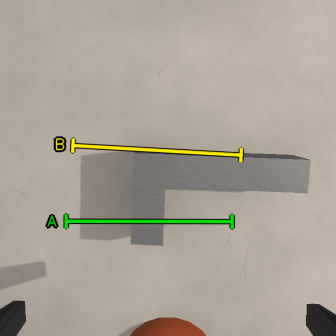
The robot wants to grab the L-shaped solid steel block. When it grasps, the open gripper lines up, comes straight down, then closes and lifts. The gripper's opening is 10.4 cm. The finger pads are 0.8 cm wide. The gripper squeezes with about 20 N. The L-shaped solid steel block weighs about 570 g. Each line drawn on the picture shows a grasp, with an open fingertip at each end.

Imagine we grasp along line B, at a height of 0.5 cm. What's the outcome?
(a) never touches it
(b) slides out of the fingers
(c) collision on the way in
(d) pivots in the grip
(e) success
c
